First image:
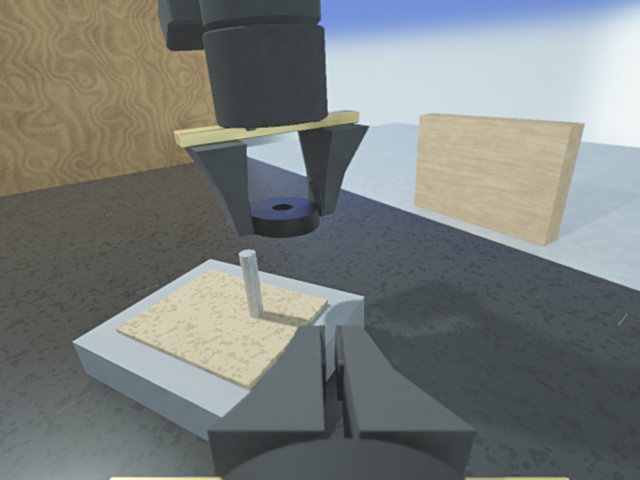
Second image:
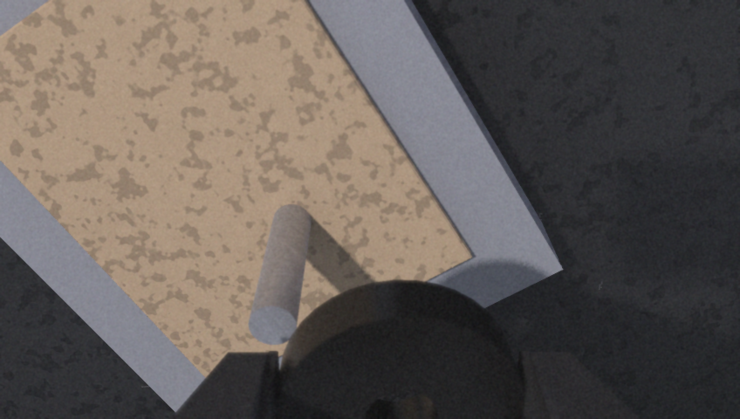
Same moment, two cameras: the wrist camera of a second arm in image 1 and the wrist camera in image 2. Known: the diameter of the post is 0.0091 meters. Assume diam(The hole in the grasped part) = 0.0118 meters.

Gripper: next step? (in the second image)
Swing the grasped part's tail end 3 degrees to the left, pivoting on its leading end. Move the grasped part 23.0 mm to the left. Then push it straight on.

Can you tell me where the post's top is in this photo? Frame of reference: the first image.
x=247, y=253

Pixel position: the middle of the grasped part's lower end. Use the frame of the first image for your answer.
x=283, y=224

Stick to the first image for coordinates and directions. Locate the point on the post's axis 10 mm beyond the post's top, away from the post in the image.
x=244, y=236

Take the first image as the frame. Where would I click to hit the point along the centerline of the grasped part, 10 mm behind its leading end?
x=282, y=208

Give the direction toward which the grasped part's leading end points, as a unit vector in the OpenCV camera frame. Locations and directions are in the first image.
[0.02, 0.91, 0.42]

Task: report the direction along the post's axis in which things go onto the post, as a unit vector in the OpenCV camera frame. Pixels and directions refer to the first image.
[0.06, 0.90, 0.44]

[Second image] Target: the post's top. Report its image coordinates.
x=272, y=325

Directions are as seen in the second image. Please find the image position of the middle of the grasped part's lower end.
x=395, y=375

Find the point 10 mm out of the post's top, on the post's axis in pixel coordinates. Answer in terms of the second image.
x=265, y=360

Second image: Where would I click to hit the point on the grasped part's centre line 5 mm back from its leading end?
x=398, y=395

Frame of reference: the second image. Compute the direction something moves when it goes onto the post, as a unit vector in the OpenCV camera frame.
[0.00, -0.47, 0.89]

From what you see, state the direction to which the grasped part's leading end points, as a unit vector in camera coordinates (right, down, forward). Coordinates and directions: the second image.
[-0.05, -0.46, 0.88]

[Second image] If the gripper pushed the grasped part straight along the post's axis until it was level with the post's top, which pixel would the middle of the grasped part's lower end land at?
x=393, y=333

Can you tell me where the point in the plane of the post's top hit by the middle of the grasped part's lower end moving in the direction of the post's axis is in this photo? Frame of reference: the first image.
x=285, y=244
